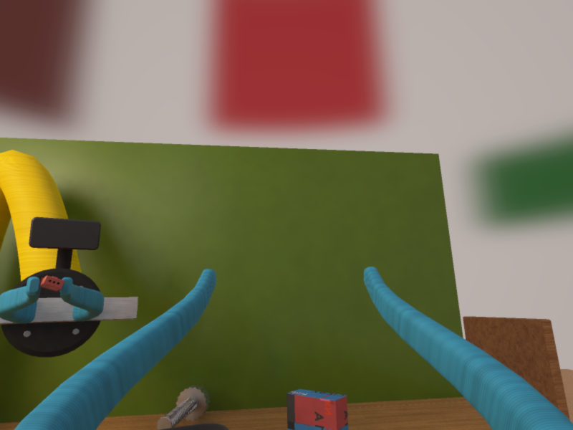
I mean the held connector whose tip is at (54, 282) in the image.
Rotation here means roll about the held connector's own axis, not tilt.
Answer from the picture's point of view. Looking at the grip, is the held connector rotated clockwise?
yes
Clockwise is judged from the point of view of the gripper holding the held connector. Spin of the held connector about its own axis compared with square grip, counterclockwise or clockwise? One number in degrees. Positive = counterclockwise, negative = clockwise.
+17
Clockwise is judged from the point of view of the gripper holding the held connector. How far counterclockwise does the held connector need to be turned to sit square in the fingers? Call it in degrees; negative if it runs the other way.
-17
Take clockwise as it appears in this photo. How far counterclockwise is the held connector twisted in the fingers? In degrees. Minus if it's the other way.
-17
